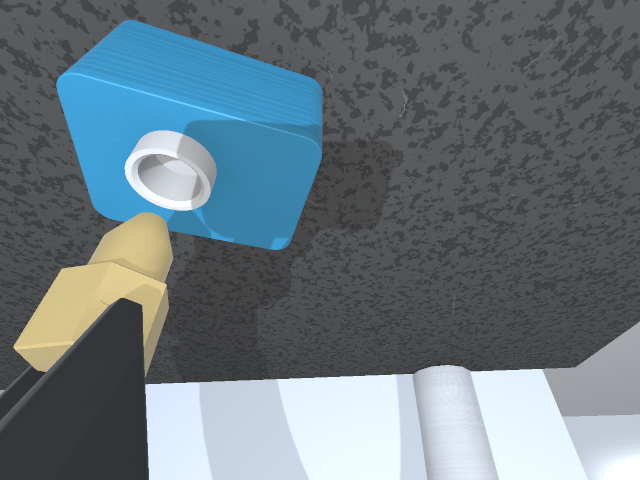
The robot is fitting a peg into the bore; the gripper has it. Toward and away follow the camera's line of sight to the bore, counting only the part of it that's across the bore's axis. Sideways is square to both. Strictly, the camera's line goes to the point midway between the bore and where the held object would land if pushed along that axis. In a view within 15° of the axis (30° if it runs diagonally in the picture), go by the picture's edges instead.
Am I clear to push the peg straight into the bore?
Yes. It's lined up and straight, so push it straight in.
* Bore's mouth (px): (169, 182)
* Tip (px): (151, 222)
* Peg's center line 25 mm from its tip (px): (119, 292)
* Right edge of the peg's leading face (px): (166, 227)
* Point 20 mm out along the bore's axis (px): (149, 225)
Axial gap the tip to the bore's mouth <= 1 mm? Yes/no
No
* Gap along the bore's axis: 19 mm
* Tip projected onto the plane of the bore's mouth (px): (170, 182)
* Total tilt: 0°
